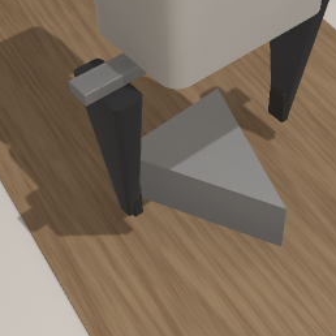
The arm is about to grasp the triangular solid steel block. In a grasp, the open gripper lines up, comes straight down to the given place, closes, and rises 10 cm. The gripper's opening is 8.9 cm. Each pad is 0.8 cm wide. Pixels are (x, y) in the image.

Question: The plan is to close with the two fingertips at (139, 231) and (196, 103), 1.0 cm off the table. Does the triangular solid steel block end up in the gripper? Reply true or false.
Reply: false
